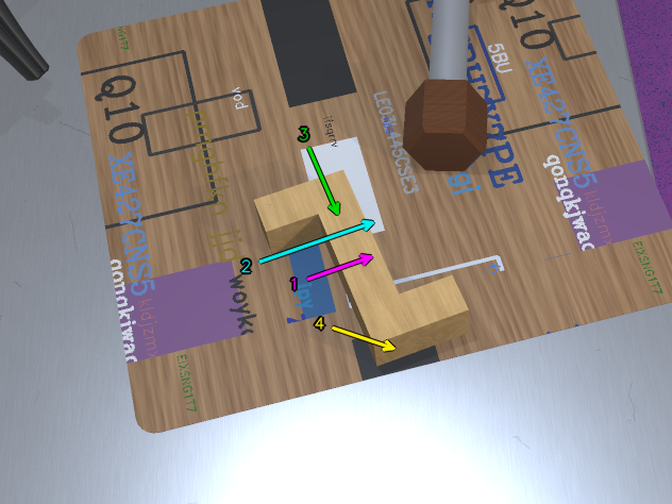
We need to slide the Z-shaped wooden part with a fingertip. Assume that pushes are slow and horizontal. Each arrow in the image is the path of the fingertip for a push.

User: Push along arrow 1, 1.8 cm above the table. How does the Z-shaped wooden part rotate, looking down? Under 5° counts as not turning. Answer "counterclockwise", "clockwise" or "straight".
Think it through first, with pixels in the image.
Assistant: The push goes from (308, 278) to (370, 257).
In the image, it goes mostly right.
The center of mass is at (359, 265).
The push's line passes through the center of mass.
Pushing right, through the center of mass, slides it with almost no turn.
Answer: straight
